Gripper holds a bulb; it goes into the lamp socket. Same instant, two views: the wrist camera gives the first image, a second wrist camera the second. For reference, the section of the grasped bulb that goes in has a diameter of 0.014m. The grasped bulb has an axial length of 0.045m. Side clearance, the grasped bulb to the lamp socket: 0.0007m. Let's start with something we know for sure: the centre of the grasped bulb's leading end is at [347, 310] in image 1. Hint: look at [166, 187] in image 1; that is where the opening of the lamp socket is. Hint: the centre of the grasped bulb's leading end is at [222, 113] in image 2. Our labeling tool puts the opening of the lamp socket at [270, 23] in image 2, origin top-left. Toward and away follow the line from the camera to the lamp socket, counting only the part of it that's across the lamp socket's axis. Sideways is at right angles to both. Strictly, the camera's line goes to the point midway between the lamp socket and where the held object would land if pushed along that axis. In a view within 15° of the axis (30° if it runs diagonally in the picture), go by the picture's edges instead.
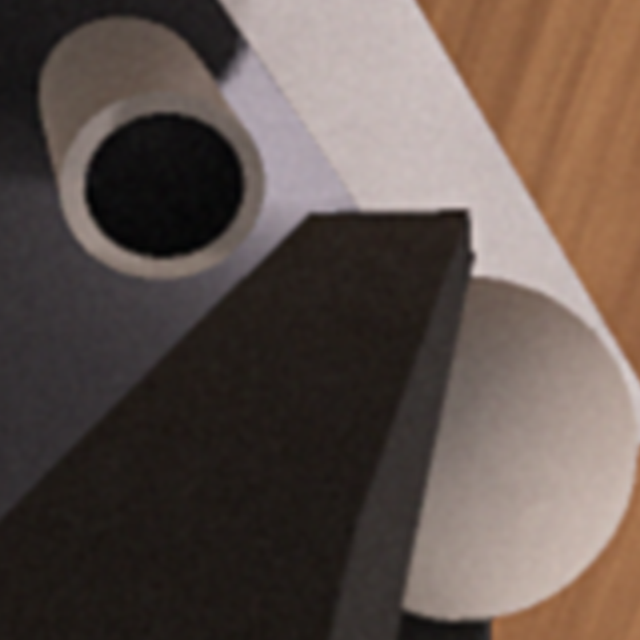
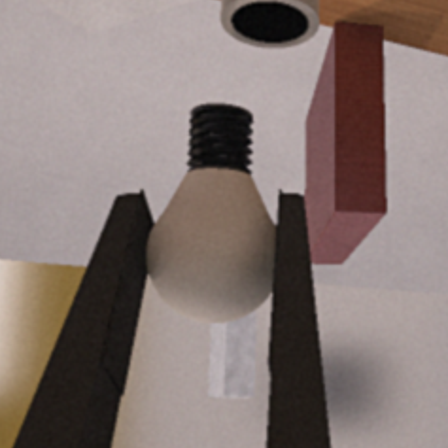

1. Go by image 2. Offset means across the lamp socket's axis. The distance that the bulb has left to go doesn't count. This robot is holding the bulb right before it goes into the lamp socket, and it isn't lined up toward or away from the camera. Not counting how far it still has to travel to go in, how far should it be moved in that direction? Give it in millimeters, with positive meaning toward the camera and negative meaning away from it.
+15.7 mm
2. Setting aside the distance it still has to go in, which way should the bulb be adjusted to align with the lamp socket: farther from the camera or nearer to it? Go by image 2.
Nearer
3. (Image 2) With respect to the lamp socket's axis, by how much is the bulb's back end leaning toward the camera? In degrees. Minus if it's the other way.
-5
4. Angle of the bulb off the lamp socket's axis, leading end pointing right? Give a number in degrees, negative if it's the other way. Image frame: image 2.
0
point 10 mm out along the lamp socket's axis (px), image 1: [179, 217]
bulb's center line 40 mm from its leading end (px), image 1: [515, 496]
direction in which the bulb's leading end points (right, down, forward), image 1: [-0.51, -0.32, 0.80]
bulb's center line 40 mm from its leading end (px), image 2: [213, 300]
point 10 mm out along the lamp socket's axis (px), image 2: [269, 69]
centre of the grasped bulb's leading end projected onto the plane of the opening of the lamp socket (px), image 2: [224, 58]
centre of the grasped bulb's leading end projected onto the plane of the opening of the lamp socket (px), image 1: [319, 267]
